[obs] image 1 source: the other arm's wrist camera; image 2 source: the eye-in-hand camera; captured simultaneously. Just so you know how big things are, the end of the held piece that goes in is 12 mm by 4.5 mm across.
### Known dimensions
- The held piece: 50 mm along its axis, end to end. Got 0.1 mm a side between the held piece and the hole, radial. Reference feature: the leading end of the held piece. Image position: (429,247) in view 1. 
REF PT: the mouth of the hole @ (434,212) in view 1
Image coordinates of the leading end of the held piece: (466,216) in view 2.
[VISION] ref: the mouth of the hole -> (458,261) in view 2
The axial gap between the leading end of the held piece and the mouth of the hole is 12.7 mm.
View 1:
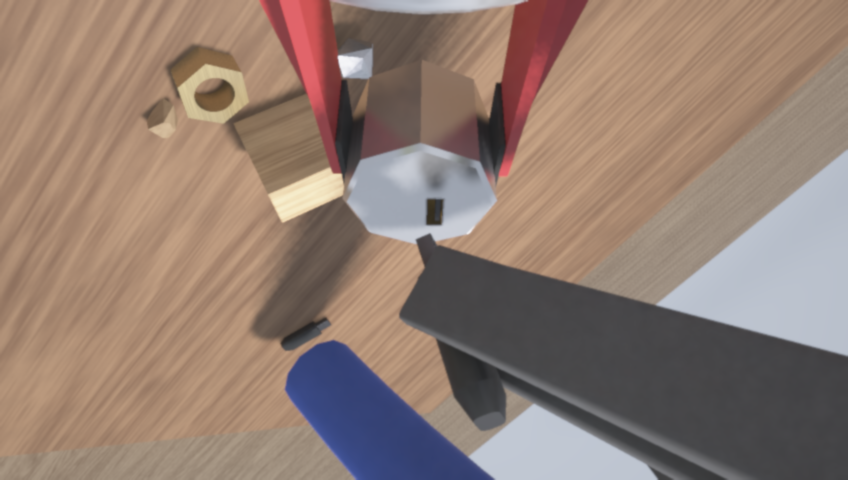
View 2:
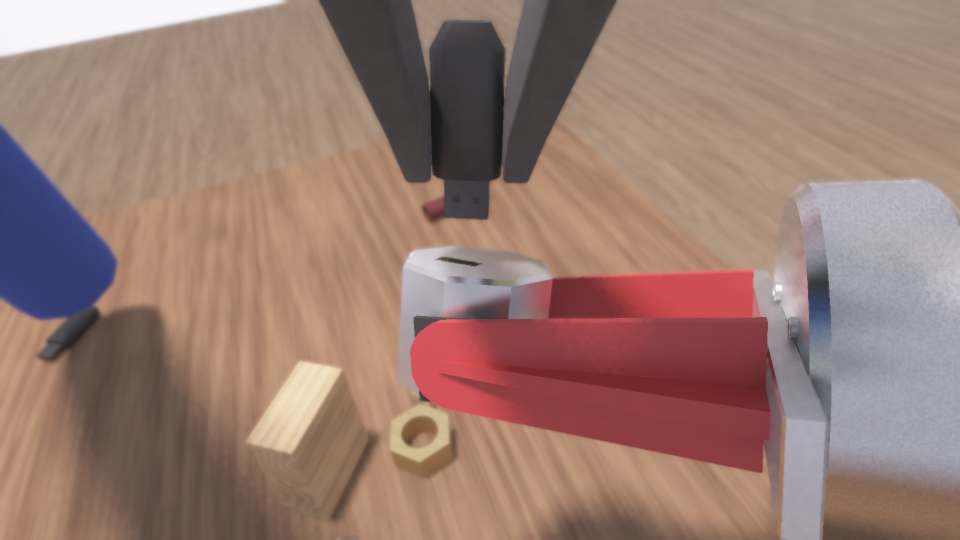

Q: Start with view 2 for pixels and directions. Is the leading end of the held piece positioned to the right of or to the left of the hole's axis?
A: Right
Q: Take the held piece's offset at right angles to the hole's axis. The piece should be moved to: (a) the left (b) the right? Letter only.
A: a
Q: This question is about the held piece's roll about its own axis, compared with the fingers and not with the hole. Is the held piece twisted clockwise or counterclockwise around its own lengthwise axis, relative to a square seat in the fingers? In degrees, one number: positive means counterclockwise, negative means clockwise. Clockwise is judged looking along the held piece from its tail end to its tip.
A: -5
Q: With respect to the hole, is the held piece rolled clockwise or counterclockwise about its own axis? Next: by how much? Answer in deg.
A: 19 deg counterclockwise
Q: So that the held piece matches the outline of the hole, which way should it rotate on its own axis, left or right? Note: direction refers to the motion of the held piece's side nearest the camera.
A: Left
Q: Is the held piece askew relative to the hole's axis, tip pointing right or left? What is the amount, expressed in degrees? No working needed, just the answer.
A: 4 deg right
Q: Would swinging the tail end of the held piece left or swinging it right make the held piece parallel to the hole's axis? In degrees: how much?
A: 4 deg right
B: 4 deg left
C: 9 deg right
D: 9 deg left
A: A
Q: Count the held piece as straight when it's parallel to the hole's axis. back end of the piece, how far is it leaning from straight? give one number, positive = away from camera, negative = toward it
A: -15°
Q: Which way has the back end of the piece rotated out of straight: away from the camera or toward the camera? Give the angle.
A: Toward the camera, 15°
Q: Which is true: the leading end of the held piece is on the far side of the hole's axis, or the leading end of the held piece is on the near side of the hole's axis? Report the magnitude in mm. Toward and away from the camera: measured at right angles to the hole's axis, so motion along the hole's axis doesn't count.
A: 1.1 mm to the far side
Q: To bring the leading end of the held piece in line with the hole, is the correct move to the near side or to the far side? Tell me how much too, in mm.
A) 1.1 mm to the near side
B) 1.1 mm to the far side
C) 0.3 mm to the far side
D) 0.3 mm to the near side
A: A
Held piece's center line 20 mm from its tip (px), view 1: (450,308)
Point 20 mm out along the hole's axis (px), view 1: (435,271)
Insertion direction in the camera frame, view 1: [0.01, -0.81, 0.58]
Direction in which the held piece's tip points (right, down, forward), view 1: [-0.26, -0.76, 0.59]
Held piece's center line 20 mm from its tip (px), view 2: (467,145)
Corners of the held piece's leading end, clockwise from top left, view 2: (446,212), (489,213), (488,220), (444,218)
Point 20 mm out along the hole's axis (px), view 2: (464,189)
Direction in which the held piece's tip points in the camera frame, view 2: [-0.01, 0.88, 0.48]
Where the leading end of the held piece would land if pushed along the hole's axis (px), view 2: (463,261)
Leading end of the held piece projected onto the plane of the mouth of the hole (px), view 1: (429,210)
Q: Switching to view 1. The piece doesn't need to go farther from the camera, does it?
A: Yes, it does.
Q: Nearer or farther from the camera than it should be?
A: nearer
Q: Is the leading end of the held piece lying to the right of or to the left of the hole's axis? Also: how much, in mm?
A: 1.5 mm left
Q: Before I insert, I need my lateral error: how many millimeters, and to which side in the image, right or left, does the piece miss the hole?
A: 1.5 mm, left
